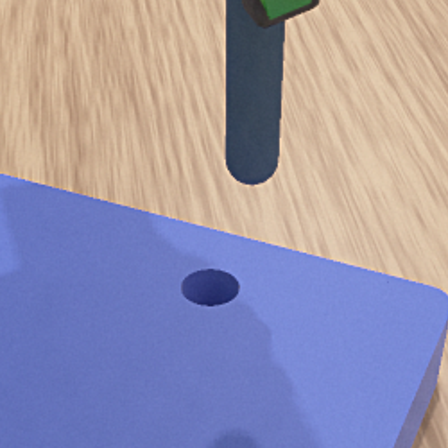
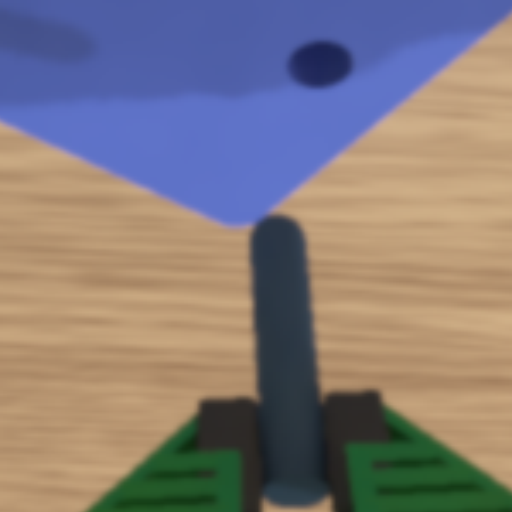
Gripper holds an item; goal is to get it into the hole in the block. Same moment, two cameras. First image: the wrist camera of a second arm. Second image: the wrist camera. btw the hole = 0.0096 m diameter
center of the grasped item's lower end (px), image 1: (251, 180)
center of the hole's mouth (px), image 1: (210, 287)
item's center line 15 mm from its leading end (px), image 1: (254, 83)
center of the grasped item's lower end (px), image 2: (276, 220)
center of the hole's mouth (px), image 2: (320, 65)
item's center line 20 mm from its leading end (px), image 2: (285, 351)
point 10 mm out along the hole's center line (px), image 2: (326, 116)
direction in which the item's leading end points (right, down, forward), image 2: [0.00, -0.69, 0.73]
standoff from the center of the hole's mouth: 24.4 mm
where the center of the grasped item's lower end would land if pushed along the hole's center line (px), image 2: (266, 87)
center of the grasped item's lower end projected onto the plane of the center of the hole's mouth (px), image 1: (247, 312)
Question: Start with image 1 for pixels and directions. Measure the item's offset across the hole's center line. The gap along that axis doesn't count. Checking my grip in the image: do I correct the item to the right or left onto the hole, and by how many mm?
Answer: Left, 6.0 mm
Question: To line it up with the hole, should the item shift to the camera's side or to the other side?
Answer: the other side
